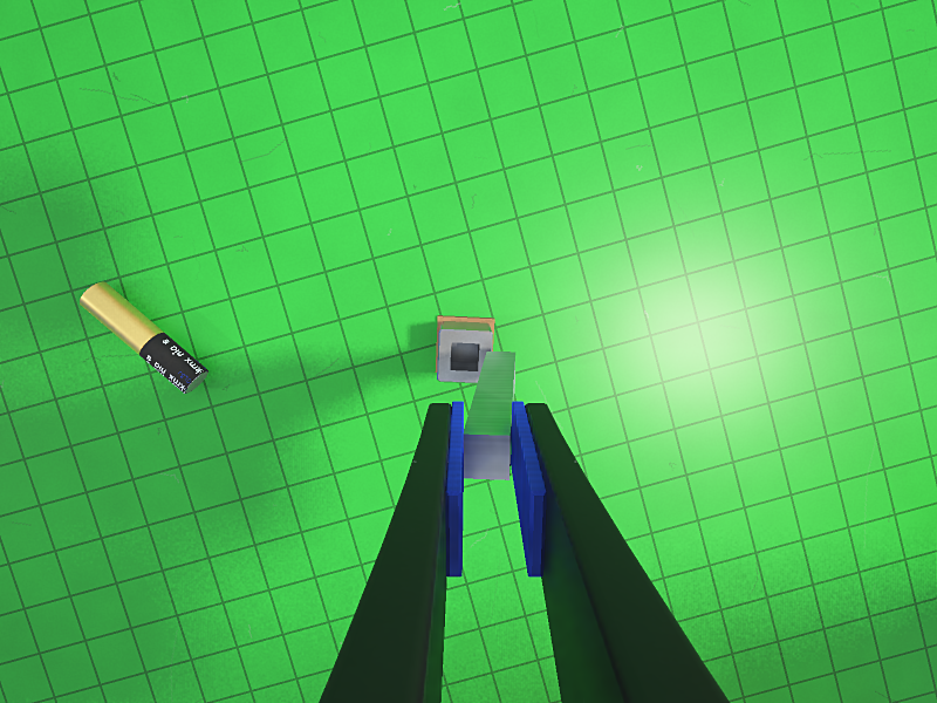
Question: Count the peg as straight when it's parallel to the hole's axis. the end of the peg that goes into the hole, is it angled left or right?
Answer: right
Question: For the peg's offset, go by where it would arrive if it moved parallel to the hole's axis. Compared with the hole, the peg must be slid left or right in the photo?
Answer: Left
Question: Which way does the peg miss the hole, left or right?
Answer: right
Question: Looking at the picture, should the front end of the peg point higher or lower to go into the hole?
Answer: lower
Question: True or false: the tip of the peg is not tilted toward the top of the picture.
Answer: False
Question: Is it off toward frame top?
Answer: No
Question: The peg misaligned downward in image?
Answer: Yes
